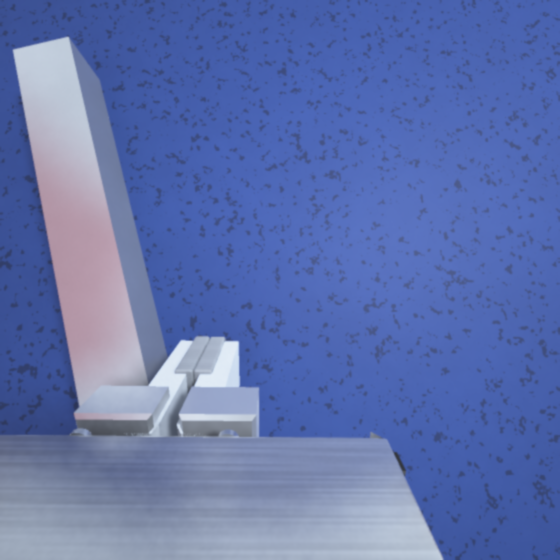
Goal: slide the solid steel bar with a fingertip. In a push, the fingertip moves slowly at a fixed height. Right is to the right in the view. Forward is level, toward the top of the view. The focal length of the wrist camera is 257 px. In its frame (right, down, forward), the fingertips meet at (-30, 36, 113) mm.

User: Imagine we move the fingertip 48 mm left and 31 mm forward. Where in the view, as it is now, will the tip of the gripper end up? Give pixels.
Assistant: (108, 290)

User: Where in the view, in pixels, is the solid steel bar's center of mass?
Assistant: (98, 239)

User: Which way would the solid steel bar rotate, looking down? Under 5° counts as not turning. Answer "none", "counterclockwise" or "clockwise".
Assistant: clockwise

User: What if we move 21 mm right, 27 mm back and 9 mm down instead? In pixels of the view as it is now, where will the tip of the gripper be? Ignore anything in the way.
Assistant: (260, 418)

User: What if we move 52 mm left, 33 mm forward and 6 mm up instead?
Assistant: (90, 284)

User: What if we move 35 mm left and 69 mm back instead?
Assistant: (114, 544)
